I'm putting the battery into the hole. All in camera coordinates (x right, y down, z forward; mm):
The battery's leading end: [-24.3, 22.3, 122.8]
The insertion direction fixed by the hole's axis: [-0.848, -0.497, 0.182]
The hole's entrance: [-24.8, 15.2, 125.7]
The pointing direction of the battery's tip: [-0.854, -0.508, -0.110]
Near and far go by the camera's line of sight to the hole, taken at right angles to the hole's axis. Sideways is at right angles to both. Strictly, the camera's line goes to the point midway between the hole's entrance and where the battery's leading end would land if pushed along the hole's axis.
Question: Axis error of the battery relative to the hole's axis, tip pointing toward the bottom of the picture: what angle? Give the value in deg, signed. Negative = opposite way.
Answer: 3
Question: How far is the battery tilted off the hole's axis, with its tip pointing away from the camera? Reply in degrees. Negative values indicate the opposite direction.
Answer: -16
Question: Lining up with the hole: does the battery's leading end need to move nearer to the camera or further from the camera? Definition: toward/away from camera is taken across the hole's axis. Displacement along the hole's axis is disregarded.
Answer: further
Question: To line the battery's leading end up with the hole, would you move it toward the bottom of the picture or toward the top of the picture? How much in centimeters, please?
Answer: up, 0.63 cm
